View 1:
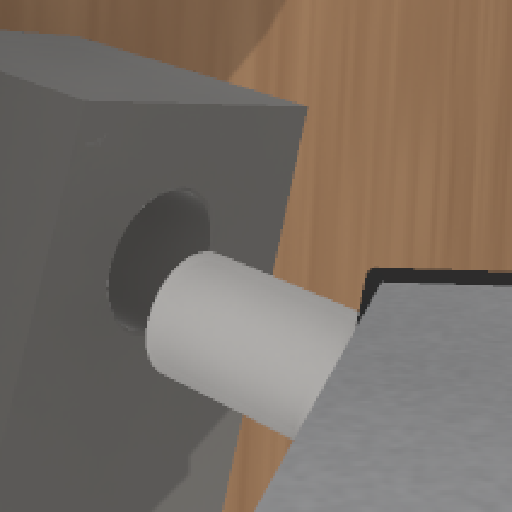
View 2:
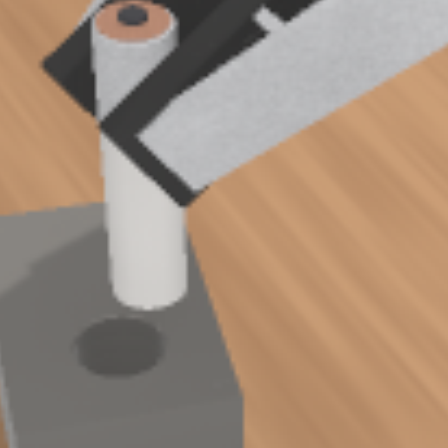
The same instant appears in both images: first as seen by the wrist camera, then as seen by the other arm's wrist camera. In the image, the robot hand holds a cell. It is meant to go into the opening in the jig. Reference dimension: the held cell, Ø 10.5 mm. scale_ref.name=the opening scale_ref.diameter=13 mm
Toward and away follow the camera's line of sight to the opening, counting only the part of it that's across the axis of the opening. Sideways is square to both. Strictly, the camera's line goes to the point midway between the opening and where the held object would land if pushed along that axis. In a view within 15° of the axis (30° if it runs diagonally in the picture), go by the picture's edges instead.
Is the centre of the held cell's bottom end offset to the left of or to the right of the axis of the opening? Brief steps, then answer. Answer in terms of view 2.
Tip at (150,287), opening at (120,345)
Gap along the axis ≈ 8.8 mm
Pushed straight in, it lands at (153,333)
Its miss has a component of 33.7 px to the right
Scale that way ≈ 7.01 px/mm
Offset = 33.7 / 7.01 = 4.8 mm
Answer: Right

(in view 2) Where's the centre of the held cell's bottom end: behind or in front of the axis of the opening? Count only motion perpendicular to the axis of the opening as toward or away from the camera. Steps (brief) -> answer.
View 2: tip at (150,287), opening at (120,345)
View 1: tip at (188,311), opening at (163,260)
Let g be the gap along the axis, d the offset away from view 2's camera, and s the offset to the right in view 2
s ≈ 4.8 mm
In view 2 it looks 7.9 mm out along the axis: 0.74 g + 0.67 d - 0.01 s = 7.9
In view 1 it looks 2.9 mm across the axis (down is positive): 0.98 d + 0.19 s = 2.9
Solving: g = 8.9 mm, d = 2.0 mm
Answer: Behind

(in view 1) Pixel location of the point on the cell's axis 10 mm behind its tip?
(271,349)

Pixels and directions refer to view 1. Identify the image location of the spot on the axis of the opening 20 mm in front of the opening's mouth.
(321,329)

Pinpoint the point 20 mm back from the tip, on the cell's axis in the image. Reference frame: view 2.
(142,174)

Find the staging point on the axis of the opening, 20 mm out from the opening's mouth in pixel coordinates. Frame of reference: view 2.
(111,237)

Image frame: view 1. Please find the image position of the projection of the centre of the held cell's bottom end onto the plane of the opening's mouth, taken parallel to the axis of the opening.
(121,280)
